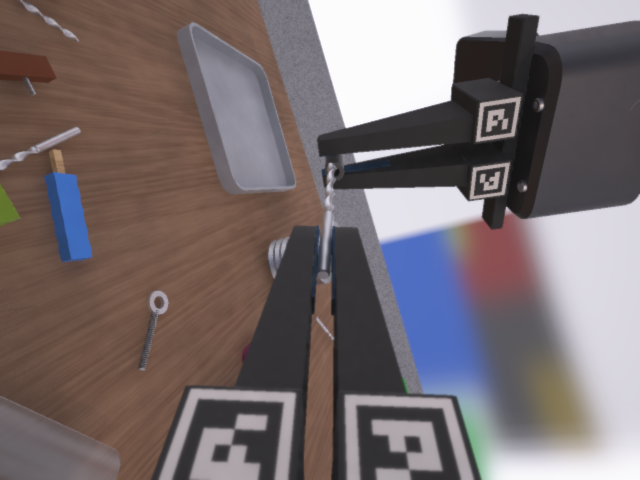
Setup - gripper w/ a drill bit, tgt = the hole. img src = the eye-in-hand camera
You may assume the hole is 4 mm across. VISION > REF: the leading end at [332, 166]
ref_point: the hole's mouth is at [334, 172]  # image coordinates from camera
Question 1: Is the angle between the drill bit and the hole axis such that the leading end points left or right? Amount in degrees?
Right, 2 deg
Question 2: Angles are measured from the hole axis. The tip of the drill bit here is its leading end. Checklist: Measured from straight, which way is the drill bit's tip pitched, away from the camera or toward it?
The tip is pitched 4° toward the camera.
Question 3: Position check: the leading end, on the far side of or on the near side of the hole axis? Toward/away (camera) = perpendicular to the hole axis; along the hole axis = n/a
Near side
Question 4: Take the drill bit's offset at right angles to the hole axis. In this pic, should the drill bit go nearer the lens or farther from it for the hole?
Farther
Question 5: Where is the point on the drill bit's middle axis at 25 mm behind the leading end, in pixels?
[329, 198]
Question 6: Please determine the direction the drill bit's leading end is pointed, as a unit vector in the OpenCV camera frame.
[0.07, -0.63, 0.78]
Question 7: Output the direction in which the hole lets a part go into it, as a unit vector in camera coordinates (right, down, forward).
[0.03, -0.58, 0.82]
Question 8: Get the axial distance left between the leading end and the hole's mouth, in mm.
2 mm
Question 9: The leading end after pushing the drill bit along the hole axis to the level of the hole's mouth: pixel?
[332, 163]
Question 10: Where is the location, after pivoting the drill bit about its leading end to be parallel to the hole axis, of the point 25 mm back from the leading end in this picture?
[332, 195]
